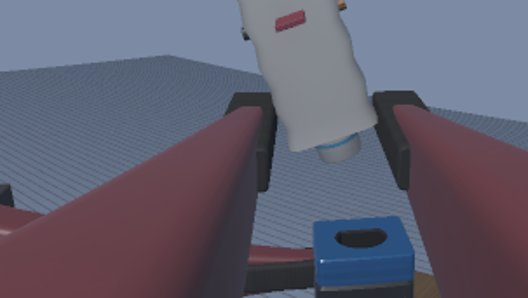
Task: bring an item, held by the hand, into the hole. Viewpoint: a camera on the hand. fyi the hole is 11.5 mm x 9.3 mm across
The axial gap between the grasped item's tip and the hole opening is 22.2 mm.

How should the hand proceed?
Swing the item's back end 17° right and 6° farther from the camera, pivoting on its tip. Move the item 4.4 mm right and 1.3 mm farther from the camera. Then guide it straight in.
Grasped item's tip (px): (341, 153)
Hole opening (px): (361, 236)
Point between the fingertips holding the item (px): (324, 108)
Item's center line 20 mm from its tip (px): (313, 74)
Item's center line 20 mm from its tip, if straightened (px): (339, 67)
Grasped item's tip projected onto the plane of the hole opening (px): (342, 239)
